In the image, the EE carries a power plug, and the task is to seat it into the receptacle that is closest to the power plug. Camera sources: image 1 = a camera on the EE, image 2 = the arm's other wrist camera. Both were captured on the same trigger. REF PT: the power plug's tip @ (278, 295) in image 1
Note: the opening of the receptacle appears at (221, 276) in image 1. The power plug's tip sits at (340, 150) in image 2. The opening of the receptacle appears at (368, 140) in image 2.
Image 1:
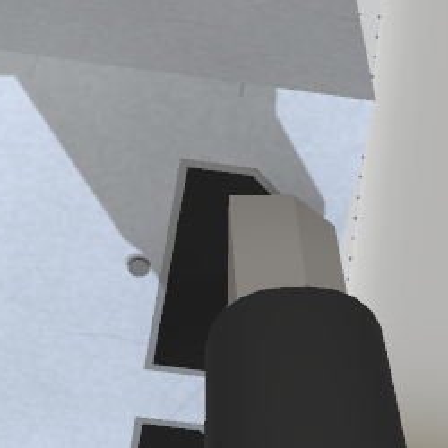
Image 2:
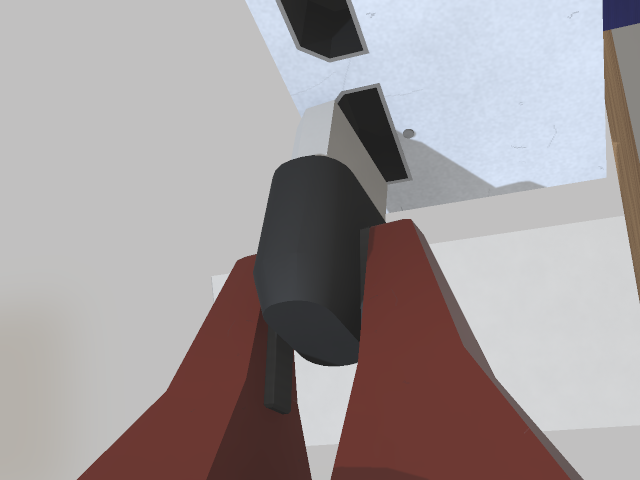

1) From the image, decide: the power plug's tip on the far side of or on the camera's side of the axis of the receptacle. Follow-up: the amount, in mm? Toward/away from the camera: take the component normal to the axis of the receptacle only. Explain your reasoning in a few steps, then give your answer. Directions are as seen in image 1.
Image 1: tip at (278, 295), receptacle at (221, 276)
Image 2: tip at (340, 150), receptacle at (368, 140)
Let g be the gap along the axis, d the offset away from image 1's camera, and s the offset to the right in image 1
s ≈ 5.2 mm
In image 1 it looks 1.7 mm out along the axis: 0.64 g + 0.77 d - 0.02 s = 1.7
In image 2 it looks 2.0 mm out along the axis: 0.69 g - 0.63 d + 0.35 s = 2.0
Solving: g = 1.4 mm, d = 1.2 mm
=> far side, 1.2 mm
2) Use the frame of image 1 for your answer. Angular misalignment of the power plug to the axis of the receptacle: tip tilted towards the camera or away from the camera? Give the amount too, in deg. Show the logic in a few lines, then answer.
If it were straight, the power plug would be seen about 41° from end-on
It's seen about 41° from end-on
Its back end leans 41 - 41 = 0°
=> 0 degrees
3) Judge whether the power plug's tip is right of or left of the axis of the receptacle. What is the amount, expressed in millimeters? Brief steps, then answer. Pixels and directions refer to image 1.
Tip at (278, 295), receptacle at (221, 276)
Gap along the axis ≈ 1.4 mm
Pushed straight in, it lands at (278, 285)
Its miss has a component of 56.5 px right
Scale that way ≈ 10.89 px/mm
Offset = 56.5 / 10.89 = 5.2 mm
=> right, 5.2 mm
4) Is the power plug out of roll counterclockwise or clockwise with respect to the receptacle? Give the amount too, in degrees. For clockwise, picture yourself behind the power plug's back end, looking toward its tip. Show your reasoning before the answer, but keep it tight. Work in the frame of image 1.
Across its tip, its midline runs from (227, 295) to (330, 295)
Matched to the receptacle, that would run from (227, 290) to (329, 300)
So it's rolled about 8° counterclockwise
=> counterclockwise, 8 degrees
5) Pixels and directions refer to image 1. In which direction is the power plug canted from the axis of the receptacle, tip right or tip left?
left
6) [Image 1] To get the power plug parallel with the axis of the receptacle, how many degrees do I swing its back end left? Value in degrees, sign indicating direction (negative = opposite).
2
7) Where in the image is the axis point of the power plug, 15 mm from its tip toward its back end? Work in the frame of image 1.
(292, 420)
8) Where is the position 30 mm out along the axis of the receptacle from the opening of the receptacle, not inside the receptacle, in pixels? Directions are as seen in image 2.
(362, 273)
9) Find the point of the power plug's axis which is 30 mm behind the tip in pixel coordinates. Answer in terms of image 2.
(322, 285)
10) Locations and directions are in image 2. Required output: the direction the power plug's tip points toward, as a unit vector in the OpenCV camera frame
[0.10, -0.79, 0.60]
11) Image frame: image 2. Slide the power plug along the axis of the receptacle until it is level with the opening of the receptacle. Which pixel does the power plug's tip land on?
(340, 145)
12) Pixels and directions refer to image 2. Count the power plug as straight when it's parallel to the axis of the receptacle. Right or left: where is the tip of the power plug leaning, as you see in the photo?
right
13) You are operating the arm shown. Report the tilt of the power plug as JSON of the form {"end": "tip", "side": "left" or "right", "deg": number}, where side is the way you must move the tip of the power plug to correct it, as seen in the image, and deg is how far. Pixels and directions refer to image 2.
{"end": "tip", "side": "left", "deg": 2}
